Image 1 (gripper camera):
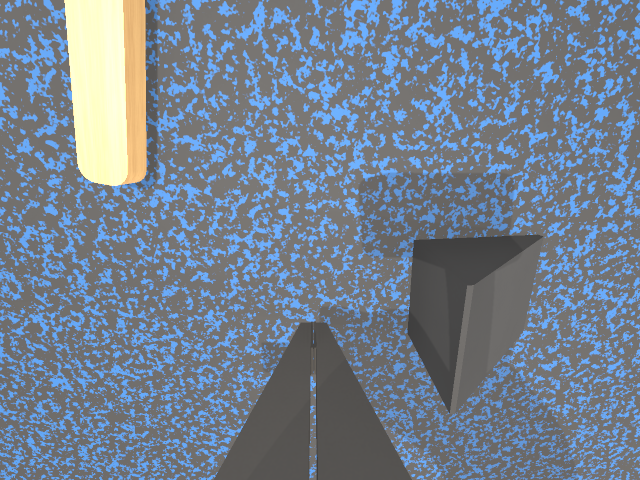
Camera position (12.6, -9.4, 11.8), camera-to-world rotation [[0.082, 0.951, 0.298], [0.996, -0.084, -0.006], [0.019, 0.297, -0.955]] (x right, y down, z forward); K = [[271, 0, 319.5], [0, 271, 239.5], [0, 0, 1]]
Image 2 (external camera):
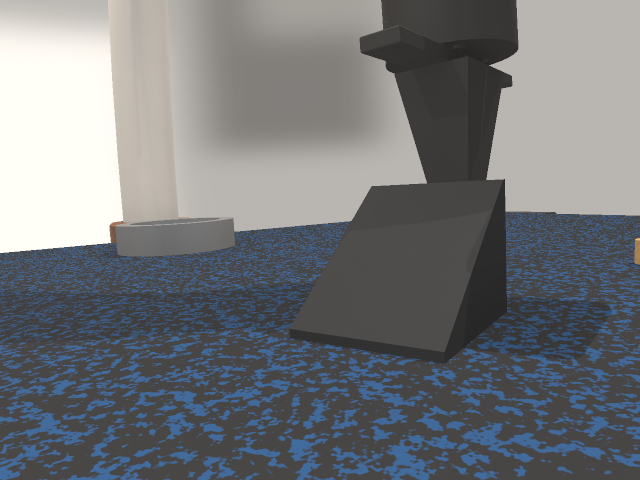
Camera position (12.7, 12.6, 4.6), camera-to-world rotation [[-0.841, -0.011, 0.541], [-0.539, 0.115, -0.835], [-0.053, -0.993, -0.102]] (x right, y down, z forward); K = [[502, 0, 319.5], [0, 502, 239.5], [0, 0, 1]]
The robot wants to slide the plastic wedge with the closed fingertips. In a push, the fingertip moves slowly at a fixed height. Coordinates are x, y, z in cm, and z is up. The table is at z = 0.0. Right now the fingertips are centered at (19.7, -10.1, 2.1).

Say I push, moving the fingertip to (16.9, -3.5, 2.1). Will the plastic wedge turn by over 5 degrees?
Yes.
